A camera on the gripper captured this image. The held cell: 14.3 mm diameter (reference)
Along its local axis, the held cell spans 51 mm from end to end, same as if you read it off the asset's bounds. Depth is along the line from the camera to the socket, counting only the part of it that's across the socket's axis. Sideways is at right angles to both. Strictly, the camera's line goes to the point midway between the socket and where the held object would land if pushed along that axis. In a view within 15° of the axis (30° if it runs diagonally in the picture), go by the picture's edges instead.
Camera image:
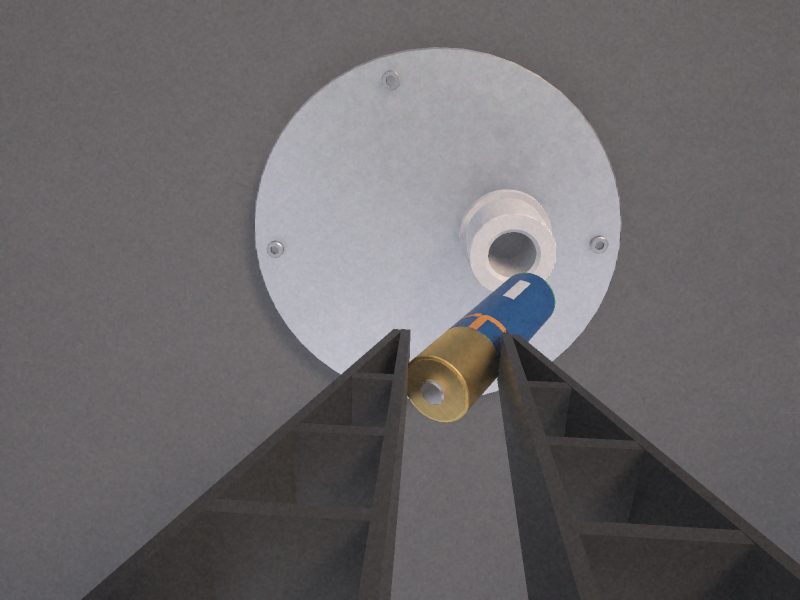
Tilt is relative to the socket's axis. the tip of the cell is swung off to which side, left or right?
right
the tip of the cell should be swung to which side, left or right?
left
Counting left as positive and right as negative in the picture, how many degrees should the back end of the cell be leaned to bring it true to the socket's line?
-26°
